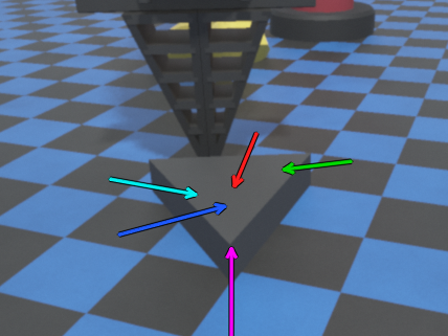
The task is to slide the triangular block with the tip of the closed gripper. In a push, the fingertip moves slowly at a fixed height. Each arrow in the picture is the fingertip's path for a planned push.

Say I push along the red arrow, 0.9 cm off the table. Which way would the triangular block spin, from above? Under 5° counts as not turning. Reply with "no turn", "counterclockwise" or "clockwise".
no turn
